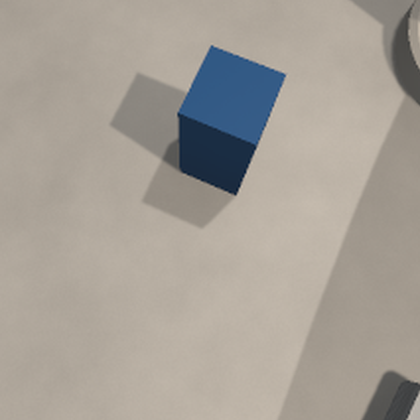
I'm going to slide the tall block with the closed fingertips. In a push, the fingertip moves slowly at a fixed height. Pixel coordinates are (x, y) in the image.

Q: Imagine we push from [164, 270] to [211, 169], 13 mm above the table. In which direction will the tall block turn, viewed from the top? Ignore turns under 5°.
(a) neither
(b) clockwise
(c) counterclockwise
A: a
